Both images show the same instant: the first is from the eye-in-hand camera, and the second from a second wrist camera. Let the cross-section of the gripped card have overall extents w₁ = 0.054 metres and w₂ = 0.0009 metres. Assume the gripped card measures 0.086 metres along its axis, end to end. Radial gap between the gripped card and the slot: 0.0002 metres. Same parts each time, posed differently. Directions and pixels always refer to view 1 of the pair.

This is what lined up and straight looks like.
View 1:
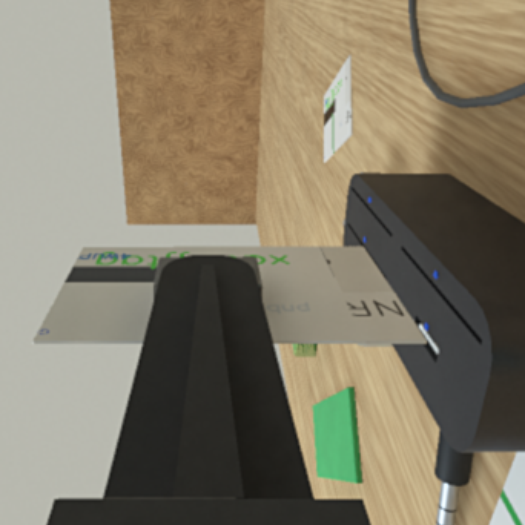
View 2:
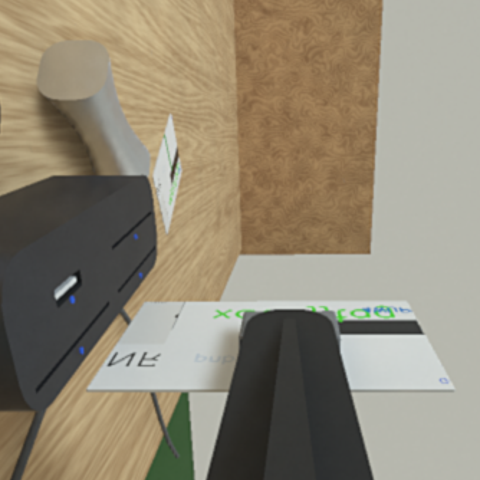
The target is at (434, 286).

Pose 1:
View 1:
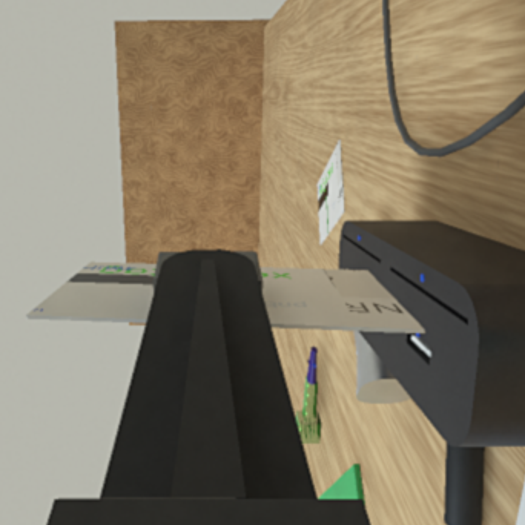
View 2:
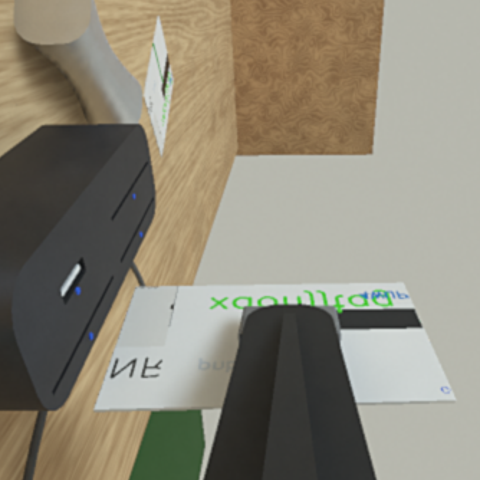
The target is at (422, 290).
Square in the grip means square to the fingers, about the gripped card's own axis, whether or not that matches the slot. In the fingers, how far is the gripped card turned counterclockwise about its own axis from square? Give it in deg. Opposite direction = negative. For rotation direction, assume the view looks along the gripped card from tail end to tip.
11

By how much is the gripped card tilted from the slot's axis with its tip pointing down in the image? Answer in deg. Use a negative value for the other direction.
2

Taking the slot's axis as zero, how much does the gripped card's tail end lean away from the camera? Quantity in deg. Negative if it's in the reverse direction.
3

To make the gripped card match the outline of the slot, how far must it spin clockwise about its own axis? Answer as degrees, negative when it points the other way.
-1
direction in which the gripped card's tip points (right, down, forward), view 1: [1.00, 0.03, -0.06]

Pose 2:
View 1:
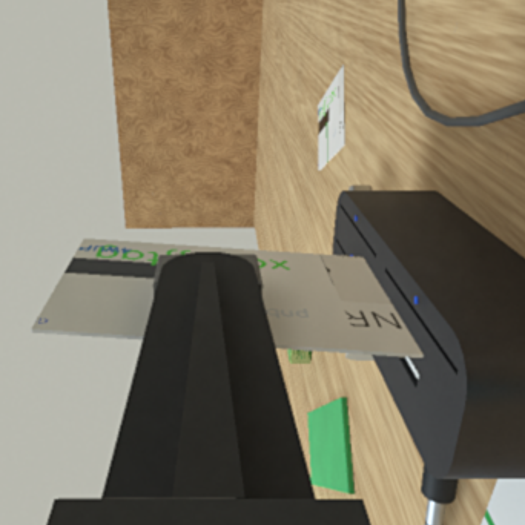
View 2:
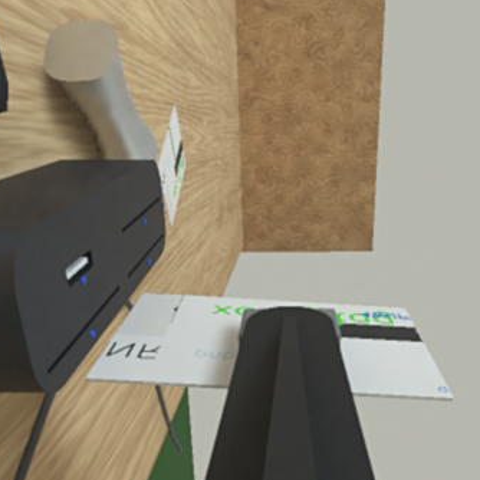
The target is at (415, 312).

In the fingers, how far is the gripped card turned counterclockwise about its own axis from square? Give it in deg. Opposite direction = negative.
0

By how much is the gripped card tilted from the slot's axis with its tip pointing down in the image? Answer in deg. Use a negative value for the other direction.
4

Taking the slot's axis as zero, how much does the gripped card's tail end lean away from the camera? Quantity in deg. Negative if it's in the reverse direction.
-1

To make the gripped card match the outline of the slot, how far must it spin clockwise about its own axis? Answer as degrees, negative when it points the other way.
0
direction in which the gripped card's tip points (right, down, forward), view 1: [1.00, 0.07, 0.01]

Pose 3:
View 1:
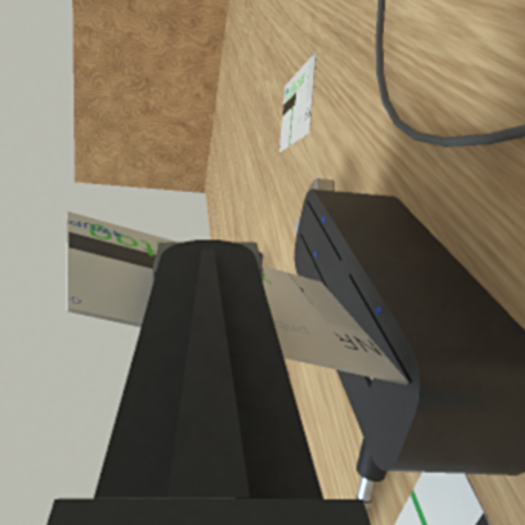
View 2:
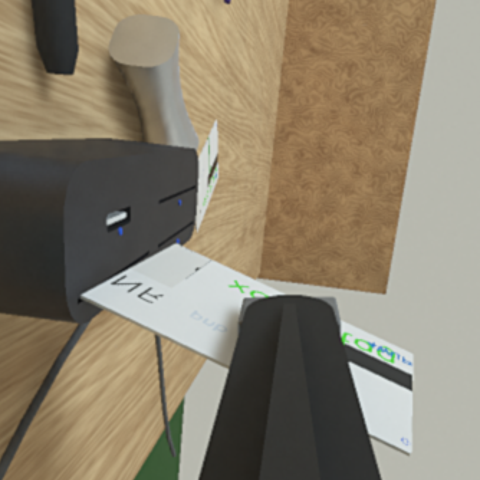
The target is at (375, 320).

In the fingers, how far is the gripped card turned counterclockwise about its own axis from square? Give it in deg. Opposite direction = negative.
-3

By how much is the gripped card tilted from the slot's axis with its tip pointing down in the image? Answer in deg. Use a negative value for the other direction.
9

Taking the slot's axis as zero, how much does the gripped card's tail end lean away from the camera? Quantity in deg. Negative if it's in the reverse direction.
-16

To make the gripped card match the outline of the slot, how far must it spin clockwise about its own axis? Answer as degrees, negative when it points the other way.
4
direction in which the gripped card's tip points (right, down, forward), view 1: [0.91, 0.24, 0.35]
